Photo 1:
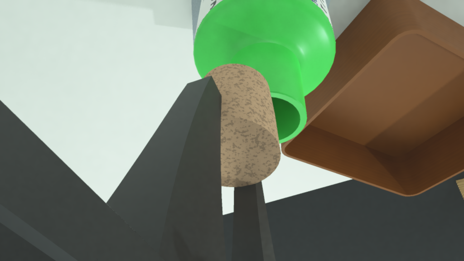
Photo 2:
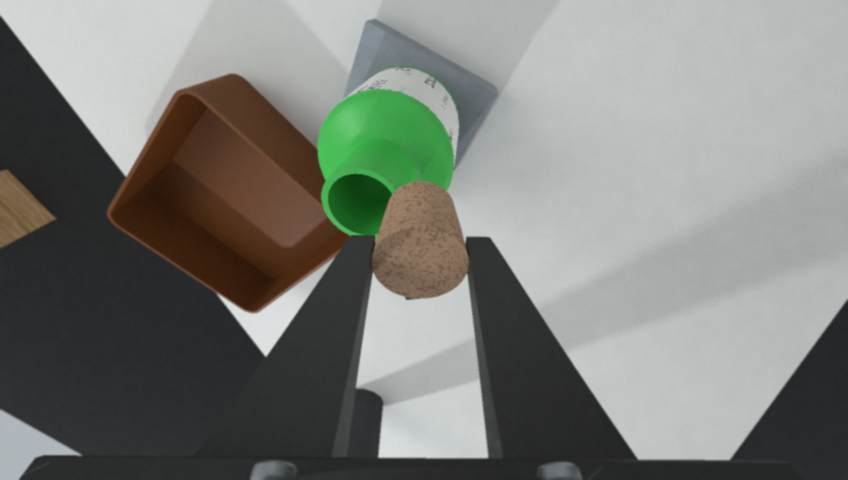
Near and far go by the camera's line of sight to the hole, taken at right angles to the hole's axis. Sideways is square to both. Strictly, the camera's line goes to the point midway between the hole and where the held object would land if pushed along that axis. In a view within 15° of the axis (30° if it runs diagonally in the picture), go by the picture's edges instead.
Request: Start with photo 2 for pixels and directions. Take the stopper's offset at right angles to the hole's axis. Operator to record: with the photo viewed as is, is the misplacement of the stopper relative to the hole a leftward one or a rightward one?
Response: Rightward
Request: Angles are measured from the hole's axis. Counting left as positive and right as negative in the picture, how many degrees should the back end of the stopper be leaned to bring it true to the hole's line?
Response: 7.4°
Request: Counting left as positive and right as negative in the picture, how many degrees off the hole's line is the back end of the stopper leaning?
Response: -7.4°
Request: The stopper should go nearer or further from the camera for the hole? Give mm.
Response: Further, 12 mm.
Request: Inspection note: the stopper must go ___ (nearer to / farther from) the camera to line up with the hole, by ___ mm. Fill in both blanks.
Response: Farther from, 12 mm
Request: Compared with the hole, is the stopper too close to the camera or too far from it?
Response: Too close
